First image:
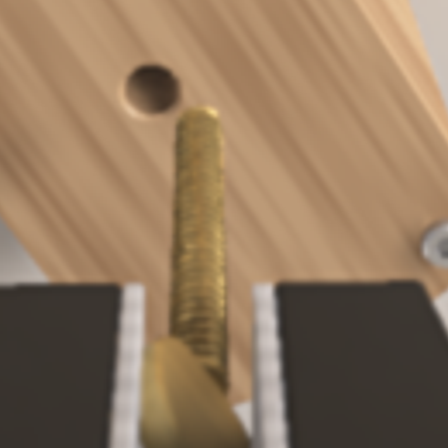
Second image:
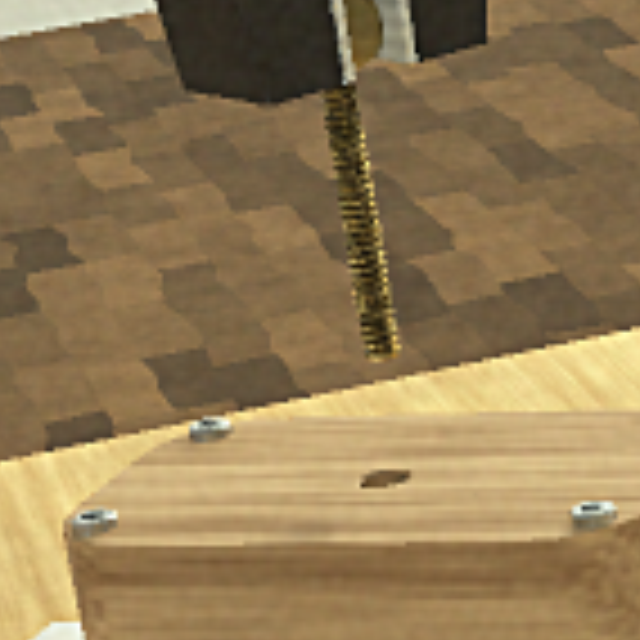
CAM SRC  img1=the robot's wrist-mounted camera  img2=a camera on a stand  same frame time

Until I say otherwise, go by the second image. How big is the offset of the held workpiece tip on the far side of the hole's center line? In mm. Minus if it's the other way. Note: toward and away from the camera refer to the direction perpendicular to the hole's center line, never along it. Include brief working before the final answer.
The second image: tip at [382, 356], hole at [383, 478]
The first image: tip at [198, 125], hole at [151, 92]
Let g be the gap along the axis, d the offset away from the second image's camera, and s the offset to the right in the second image
s ≈ 1.9 mm
In the second image it looks 13.0 mm out along the axis: 0.95 g + 0.31 d = 13.0
In the first image it looks 2.5 mm out along the axis: 0.47 g - 0.77 d + 0.42 s = 2.5
Solving: g = 12.0 mm, d = 5.1 mm
=> 5.1
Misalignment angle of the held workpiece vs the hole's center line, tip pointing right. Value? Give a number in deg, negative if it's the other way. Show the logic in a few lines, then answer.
Tip at [382, 356]
20 mm back along its center line: [352, 176]
If it were straight, that would be at [352, 176]
The difference has a component of 0.0 px right
At about 9.63 px/mm, that's 0.0 / 9.63 = 0.0 mm
Its back end leans asin(0.0 / 20) = 0° that way
=> 0
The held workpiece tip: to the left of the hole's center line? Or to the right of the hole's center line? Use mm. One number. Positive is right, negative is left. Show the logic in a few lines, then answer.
Tip at [382, 356], hole at [383, 478]
Gap along the axis ≈ 11.9 mm
Pushed straight in, it lands at [399, 460]
Its miss has a component of 18.4 px right
Scale that way ≈ 9.45 px/mm
Offset = 18.4 / 9.45 = 1.9 mm
=> 1.9
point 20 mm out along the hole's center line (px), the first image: [142, 215]
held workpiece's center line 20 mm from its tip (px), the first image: [198, 271]
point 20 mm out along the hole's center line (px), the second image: [354, 300]
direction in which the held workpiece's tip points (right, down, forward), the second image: [0.12, 0.94, 0.31]
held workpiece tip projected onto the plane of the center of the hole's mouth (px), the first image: [198, 59]
